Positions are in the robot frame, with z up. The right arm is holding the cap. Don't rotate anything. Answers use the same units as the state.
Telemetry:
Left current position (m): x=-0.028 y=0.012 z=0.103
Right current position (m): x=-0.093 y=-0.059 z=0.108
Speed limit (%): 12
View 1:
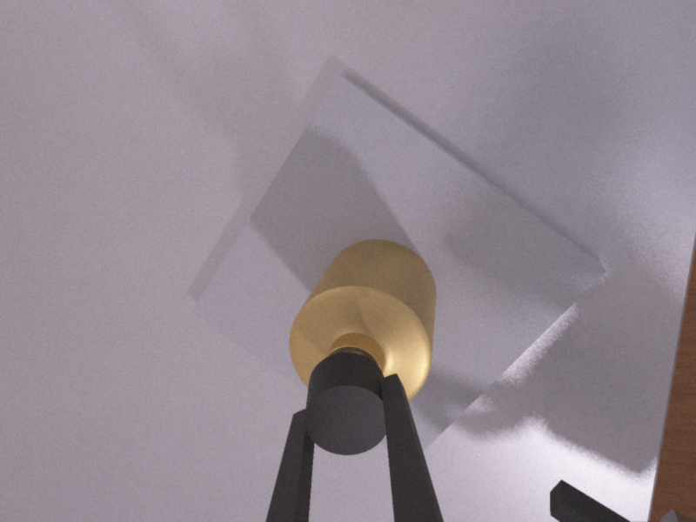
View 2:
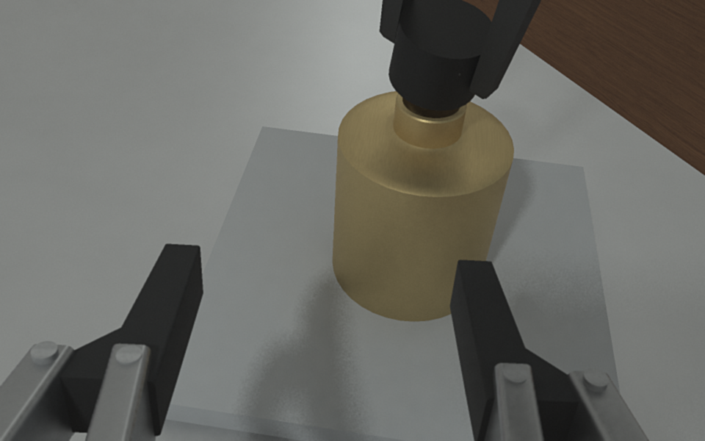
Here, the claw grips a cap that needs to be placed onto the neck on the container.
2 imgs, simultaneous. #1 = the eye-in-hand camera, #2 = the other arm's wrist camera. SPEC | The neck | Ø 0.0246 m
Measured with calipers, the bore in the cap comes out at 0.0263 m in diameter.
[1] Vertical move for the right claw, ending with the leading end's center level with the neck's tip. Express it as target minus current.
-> x=0.000 y=0.000 z=-0.009
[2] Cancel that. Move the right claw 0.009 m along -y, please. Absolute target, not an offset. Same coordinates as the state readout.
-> x=-0.093 y=-0.068 z=0.108
